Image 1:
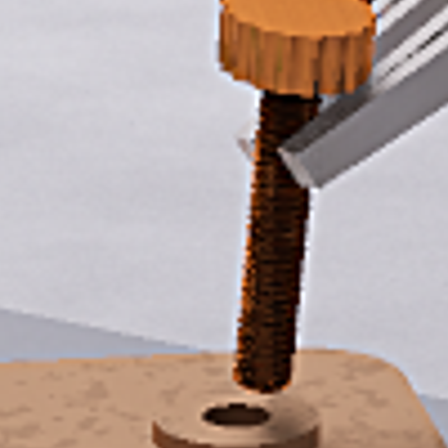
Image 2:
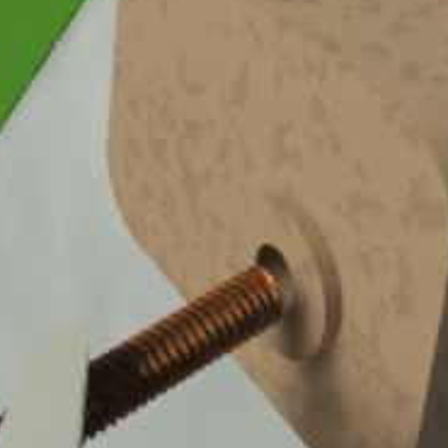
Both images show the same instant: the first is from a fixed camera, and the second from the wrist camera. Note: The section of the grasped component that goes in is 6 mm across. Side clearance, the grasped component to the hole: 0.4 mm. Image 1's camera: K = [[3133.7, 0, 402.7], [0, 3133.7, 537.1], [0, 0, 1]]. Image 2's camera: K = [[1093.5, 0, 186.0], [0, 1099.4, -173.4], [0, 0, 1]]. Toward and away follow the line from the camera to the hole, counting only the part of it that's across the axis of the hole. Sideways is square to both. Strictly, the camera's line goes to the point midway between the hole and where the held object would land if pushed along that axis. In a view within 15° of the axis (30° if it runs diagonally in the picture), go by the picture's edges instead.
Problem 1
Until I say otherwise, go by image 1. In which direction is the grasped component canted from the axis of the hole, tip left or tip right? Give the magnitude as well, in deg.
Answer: 5° left
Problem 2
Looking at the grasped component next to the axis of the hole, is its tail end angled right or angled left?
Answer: right
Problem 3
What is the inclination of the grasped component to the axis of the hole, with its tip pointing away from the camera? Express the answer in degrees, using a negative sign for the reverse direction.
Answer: 8
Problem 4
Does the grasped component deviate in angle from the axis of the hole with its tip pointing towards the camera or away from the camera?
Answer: away
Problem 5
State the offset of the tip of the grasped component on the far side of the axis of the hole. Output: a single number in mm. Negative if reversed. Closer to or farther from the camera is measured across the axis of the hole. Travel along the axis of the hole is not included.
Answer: 2
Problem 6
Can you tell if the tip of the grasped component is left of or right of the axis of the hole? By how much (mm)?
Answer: 2 mm right
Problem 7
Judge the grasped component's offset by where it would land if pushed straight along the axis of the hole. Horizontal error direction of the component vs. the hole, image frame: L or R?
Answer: R
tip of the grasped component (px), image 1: (262, 380)
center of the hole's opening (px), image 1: (237, 415)
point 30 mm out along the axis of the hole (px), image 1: (236, 117)
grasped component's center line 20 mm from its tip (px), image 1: (280, 194)
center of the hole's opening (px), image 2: (274, 277)
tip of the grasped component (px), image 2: (267, 292)
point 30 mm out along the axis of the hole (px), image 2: (10, 377)
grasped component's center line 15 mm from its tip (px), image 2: (145, 366)
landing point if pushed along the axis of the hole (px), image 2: (291, 283)
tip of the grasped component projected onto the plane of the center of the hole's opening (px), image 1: (262, 410)
